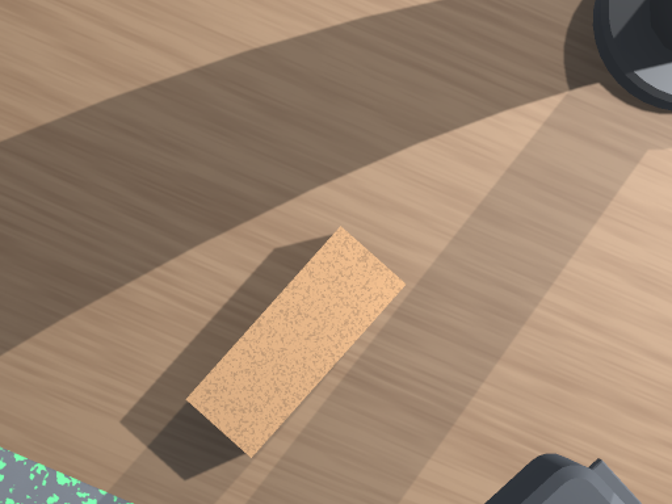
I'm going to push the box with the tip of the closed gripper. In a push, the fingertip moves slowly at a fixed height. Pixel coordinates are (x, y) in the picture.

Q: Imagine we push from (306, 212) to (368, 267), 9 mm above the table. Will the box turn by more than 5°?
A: Yes
